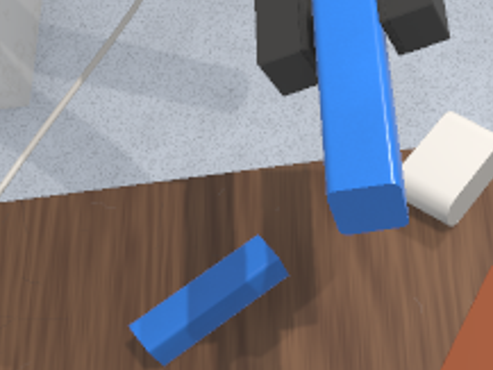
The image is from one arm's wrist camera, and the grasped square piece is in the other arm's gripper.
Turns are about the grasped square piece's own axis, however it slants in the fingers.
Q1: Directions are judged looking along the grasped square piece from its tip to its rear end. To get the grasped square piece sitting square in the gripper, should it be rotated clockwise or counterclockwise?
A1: Counterclockwise

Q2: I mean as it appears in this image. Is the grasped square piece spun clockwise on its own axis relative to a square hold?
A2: Yes

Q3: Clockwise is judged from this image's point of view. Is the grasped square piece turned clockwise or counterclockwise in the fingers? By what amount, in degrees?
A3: Clockwise, 15°

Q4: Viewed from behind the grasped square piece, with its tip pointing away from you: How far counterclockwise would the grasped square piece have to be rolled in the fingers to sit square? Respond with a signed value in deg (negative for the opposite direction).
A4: -15
